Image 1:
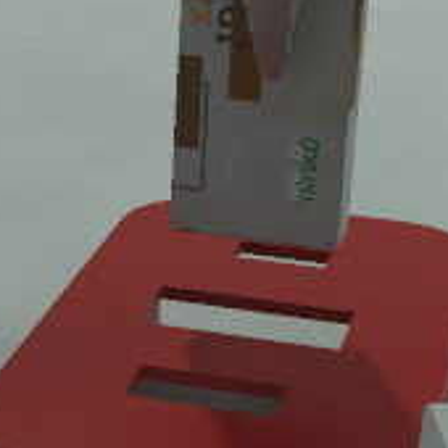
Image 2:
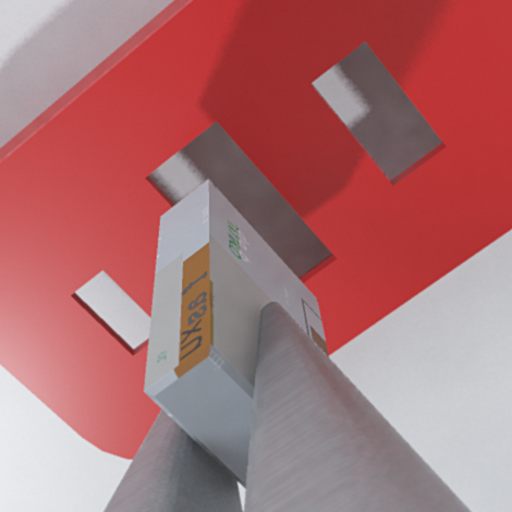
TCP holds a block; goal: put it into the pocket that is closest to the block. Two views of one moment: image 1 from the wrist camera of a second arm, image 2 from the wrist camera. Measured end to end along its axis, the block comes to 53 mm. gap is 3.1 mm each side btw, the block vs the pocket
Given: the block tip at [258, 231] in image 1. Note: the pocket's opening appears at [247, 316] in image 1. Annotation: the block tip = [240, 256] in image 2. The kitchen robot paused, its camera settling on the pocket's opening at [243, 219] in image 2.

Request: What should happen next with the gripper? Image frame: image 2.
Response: It's lined up and straight, so push it straight in.

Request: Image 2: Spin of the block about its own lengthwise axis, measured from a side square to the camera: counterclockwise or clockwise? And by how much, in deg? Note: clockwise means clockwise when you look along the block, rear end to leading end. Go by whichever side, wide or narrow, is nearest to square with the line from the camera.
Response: counterclockwise, 36°
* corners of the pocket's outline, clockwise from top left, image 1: [161, 285], [355, 312], [339, 349], [137, 321]
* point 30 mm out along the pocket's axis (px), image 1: [257, 152]
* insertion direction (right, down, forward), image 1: [-0.01, 0.92, 0.40]
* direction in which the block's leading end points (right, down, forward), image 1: [-0.01, 0.91, 0.40]
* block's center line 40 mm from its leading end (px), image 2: [249, 388]
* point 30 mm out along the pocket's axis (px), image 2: [249, 299]
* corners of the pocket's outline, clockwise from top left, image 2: [144, 178], [216, 121], [337, 258], [267, 309]
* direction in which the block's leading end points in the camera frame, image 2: [-0.03, -0.44, 0.89]
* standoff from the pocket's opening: 16 mm
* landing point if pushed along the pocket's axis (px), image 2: [237, 217]
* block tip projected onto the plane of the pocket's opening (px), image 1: [253, 316]

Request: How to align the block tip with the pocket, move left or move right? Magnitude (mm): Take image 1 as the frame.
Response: left, 1 mm

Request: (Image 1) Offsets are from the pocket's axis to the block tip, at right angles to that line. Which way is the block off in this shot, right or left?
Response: It's off to the right.
